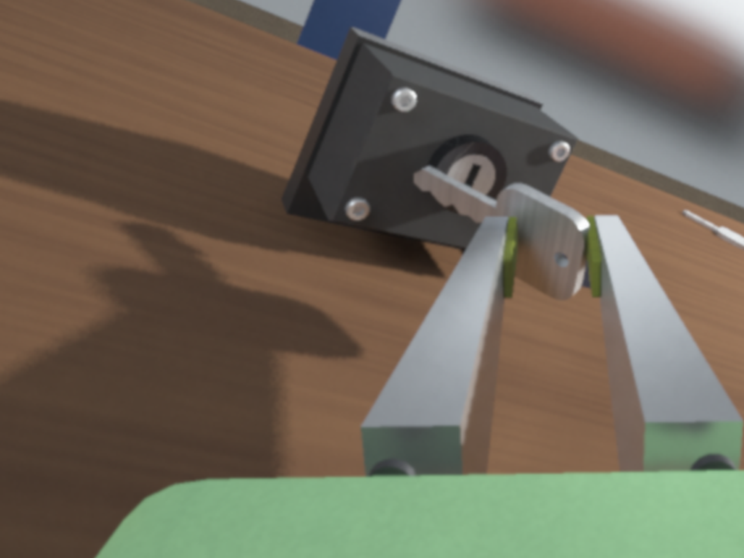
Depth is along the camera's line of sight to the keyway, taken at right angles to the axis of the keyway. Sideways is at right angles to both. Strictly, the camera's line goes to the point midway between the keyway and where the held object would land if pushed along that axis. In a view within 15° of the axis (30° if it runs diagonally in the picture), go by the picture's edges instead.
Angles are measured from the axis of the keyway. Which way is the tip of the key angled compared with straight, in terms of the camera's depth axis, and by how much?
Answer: Toward the camera, 24.5°

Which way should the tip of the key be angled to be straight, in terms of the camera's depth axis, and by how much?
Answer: Away from the camera, 24.5°

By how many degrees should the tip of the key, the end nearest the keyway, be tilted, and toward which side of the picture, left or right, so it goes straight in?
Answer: 18.4° to the right

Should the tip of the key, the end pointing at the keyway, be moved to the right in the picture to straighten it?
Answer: Yes

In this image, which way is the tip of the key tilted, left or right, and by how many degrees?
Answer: Left, 18.4 degrees

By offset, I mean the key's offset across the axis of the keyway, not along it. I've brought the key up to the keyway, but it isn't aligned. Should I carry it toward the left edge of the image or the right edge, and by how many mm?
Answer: The right edge, 10.5 mm

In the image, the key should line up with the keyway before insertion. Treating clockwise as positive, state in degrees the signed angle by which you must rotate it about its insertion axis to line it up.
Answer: +26.3°

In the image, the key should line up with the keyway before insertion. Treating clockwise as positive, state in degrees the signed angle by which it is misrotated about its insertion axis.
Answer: -26.3°

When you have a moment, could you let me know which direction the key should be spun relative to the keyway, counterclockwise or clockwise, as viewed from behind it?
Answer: Clockwise

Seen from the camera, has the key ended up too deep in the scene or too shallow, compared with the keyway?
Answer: Too shallow

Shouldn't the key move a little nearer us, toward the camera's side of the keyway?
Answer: No

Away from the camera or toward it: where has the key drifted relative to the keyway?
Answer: Toward it
